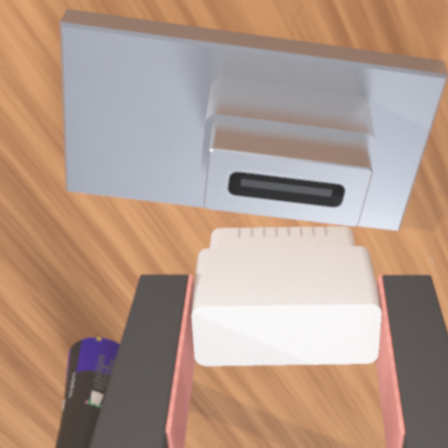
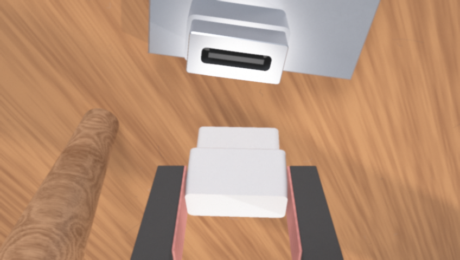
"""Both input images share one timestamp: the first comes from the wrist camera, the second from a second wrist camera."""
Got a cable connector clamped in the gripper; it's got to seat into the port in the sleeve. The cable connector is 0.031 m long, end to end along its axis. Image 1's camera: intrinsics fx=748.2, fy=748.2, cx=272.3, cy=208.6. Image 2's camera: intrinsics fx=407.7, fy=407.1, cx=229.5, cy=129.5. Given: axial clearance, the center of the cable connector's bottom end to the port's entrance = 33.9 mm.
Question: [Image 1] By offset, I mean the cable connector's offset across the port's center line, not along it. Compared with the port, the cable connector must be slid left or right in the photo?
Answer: Right
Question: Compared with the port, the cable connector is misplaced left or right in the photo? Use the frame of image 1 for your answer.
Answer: Left
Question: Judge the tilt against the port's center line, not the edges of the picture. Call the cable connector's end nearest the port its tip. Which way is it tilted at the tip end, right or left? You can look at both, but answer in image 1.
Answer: left
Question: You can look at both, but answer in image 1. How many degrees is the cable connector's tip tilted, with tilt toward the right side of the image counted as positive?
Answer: -2°
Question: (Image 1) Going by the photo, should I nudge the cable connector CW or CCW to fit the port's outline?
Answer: Nudge it 9° CW.
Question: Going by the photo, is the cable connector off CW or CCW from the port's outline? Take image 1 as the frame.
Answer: It's off 9° CCW.
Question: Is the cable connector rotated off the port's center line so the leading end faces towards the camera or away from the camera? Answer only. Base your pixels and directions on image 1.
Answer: away
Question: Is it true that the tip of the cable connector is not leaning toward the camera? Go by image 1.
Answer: Yes
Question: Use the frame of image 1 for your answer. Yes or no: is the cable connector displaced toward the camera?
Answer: Yes
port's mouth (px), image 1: (286, 189)
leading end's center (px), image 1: (282, 241)
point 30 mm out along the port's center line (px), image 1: (286, 271)
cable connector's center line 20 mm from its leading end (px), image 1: (284, 298)
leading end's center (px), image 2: (238, 133)
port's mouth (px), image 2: (236, 59)
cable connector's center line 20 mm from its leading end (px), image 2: (237, 178)
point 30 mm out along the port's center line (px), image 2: (236, 100)
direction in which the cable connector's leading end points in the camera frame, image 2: [0.04, -0.74, 0.68]
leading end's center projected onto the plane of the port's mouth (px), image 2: (238, 84)
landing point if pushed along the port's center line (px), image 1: (282, 149)
